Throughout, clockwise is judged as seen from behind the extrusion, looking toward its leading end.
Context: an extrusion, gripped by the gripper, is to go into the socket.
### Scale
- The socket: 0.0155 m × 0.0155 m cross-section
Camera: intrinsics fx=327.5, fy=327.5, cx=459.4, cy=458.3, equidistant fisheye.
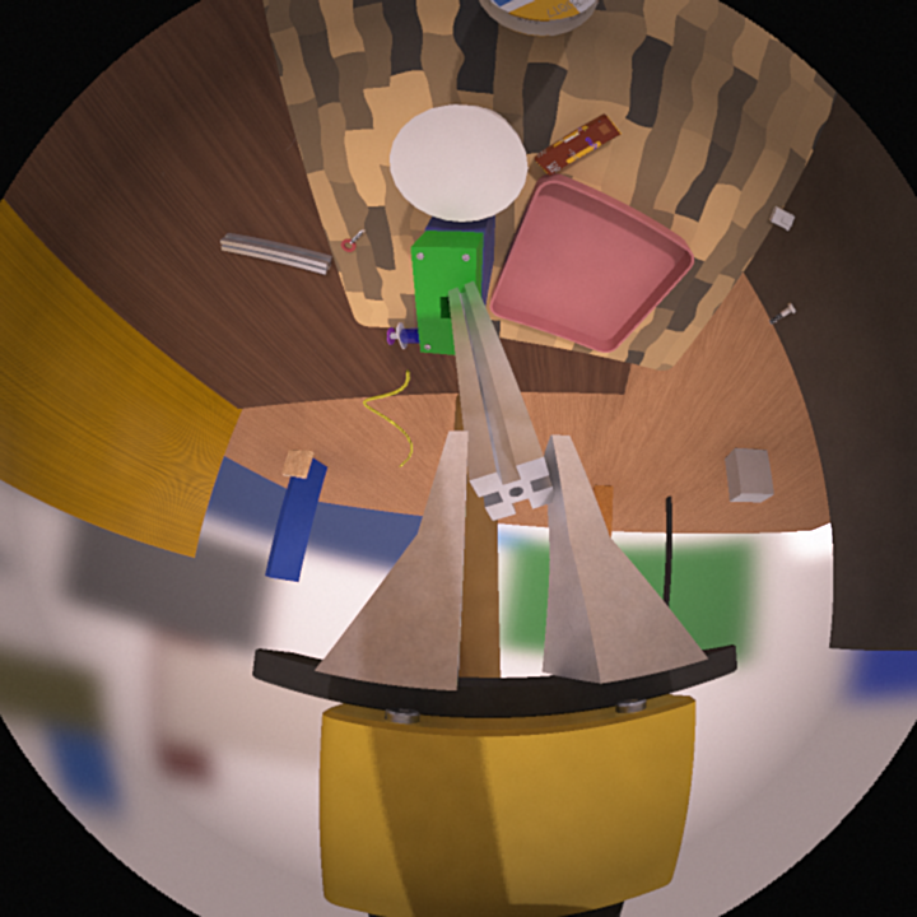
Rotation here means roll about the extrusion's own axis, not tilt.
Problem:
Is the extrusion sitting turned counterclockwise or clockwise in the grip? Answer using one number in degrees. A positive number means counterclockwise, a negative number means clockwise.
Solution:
+22

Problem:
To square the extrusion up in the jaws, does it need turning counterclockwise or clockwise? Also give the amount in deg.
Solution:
clockwise, 22 degrees
